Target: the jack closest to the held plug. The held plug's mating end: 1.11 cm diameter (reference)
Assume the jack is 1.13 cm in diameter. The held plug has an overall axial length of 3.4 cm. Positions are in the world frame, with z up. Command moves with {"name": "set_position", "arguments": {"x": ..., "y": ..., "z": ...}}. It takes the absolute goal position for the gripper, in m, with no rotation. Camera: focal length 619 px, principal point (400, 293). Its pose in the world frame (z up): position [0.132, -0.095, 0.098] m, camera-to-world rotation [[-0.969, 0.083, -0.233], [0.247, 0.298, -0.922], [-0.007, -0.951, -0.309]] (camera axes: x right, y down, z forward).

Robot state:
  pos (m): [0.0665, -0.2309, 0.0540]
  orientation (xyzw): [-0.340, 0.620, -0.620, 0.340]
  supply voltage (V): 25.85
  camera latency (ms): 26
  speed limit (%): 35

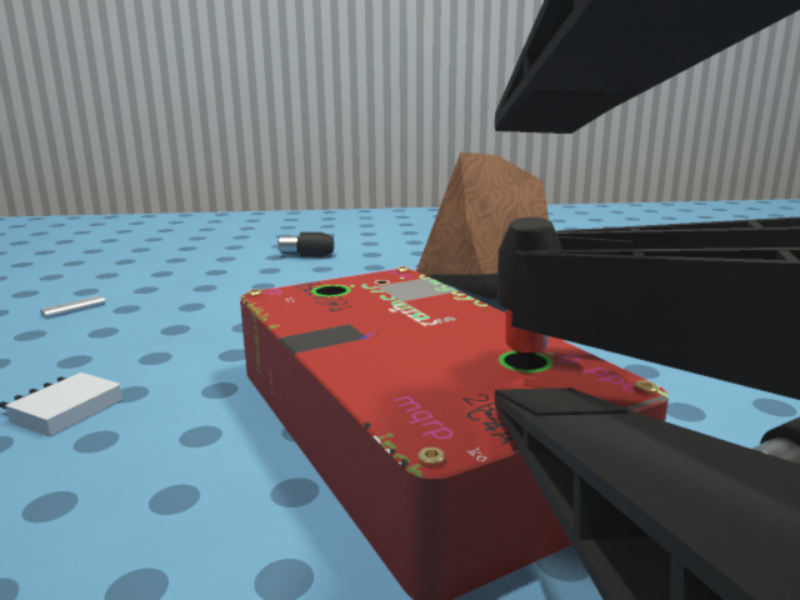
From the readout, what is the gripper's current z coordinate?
0.0540
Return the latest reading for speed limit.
35%
